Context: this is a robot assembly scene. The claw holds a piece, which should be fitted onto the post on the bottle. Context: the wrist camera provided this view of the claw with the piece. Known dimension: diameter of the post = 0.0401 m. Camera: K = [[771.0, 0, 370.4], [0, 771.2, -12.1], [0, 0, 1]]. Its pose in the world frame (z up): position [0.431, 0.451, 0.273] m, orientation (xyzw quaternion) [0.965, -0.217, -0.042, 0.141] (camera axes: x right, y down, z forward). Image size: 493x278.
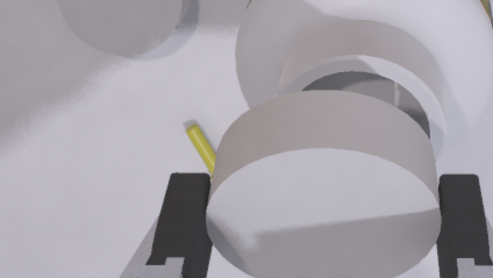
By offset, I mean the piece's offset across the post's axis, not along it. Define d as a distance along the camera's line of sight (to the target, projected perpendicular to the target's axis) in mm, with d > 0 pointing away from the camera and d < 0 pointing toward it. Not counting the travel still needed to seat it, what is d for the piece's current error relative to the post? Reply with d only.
-2.6
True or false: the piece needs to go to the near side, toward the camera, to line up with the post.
False
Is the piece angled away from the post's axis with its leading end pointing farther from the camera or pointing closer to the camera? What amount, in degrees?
11.2 deg closer
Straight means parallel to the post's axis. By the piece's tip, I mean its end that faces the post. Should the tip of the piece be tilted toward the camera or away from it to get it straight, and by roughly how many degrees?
Away from the camera, 11.2°
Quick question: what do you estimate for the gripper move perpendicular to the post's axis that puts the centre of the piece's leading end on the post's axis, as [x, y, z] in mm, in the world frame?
[3.0, -5.2, -0.3]
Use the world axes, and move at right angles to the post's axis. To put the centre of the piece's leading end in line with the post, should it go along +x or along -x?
+x
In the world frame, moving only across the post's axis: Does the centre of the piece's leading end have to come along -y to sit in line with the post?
yes
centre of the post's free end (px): (357, 133)
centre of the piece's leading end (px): (326, 166)
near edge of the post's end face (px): (368, 61)
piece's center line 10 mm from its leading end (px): (324, 207)
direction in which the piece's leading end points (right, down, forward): [-0.02, -0.61, 0.79]
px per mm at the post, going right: 4.4
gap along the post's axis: 16.0 mm
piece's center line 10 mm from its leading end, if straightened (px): (320, 199)
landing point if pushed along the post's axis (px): (334, 120)
